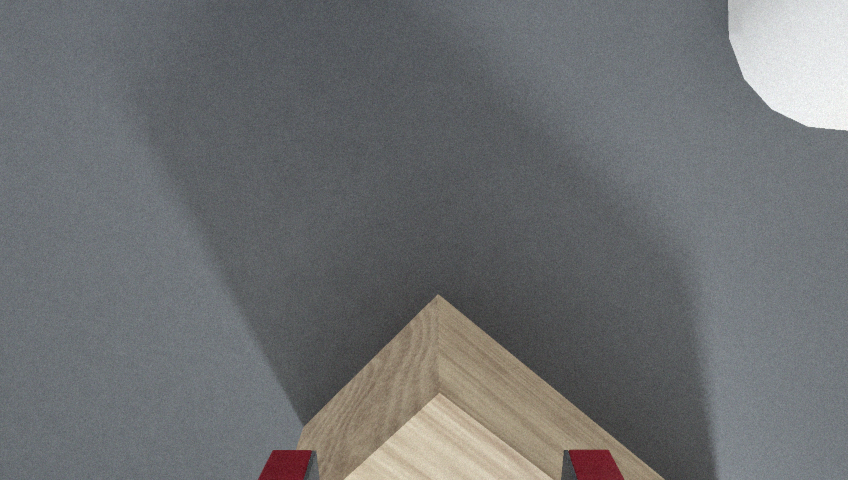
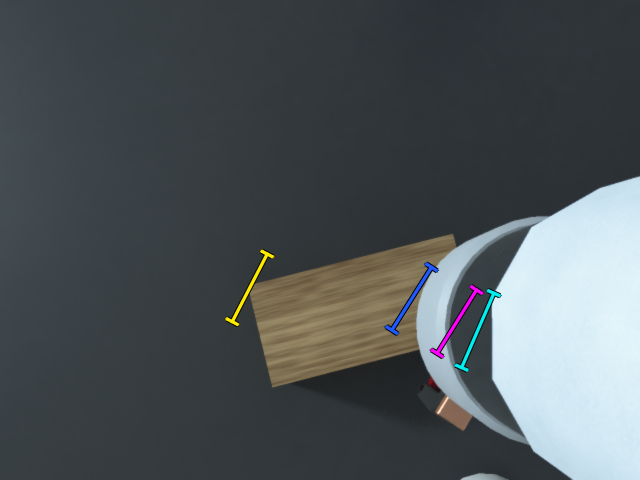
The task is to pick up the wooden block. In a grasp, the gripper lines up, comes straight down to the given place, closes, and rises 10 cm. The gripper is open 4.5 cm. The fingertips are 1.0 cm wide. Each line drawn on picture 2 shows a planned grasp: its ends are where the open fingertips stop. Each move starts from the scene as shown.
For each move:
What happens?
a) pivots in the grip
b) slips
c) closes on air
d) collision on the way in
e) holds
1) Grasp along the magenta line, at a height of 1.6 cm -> b
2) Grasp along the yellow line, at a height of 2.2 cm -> b
